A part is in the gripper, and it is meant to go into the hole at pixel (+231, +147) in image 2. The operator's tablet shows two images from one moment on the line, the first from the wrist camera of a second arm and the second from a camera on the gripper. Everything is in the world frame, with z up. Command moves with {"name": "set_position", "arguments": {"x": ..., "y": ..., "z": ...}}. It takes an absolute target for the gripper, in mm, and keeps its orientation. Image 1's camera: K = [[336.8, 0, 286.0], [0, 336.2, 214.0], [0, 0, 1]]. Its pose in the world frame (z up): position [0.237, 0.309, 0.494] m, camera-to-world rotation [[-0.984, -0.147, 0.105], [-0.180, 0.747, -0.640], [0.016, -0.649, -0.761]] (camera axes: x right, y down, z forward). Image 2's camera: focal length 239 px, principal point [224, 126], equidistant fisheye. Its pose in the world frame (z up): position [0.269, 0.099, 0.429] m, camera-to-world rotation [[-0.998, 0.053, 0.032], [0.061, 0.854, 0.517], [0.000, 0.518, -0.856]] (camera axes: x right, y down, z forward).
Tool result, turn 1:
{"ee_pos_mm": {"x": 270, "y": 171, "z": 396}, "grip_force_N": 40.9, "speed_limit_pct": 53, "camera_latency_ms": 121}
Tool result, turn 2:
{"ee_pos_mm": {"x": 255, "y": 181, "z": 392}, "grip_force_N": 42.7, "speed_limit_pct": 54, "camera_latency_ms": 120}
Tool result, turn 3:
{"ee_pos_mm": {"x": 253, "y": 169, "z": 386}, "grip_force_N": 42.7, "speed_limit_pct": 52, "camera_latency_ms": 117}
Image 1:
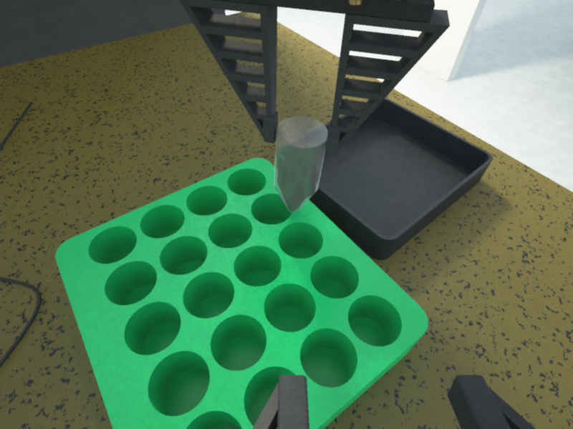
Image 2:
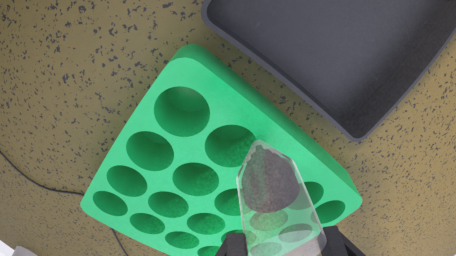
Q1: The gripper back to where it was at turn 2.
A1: {"name": "set_position", "arguments": {"x": 255, "y": 181, "z": 392}}
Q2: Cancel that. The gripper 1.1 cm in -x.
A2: {"name": "set_position", "arguments": {"x": 242, "y": 169, "z": 386}}
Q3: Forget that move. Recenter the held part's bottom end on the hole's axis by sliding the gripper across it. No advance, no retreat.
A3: {"name": "set_position", "arguments": {"x": 266, "y": 170, "z": 386}}
